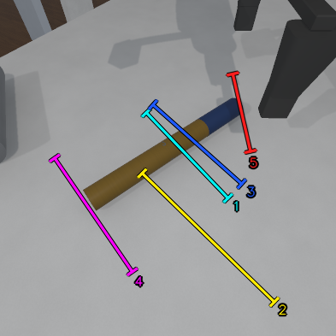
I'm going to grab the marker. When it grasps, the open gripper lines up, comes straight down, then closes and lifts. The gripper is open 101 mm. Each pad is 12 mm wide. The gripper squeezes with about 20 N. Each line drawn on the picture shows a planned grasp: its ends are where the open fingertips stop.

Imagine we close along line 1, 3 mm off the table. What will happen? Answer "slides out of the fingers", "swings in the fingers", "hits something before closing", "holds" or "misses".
holds
